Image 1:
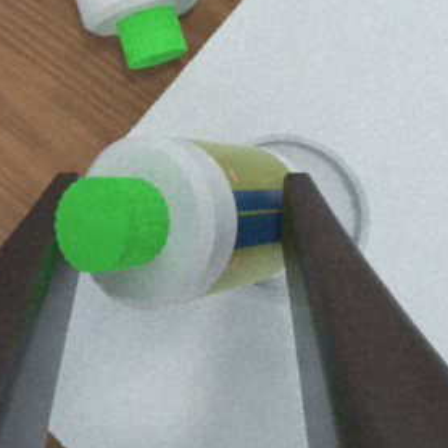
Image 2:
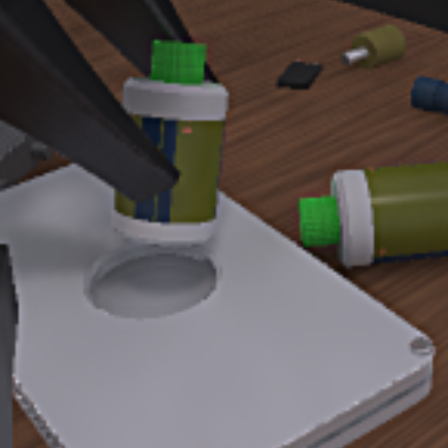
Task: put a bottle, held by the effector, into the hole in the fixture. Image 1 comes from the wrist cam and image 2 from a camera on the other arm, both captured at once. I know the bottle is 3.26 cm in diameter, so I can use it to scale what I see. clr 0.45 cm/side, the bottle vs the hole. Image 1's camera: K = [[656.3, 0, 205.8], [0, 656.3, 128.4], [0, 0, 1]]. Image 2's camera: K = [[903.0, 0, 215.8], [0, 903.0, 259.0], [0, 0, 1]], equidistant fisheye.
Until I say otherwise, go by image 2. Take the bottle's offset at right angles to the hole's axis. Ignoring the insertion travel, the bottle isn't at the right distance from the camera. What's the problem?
It's too far from the camera.

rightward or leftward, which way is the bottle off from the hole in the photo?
rightward

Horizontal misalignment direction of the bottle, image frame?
right

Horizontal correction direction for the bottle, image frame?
left

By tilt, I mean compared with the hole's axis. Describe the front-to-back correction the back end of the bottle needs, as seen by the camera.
Leaning toward the camera

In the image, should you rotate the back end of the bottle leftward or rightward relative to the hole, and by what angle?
Leftward, 13°
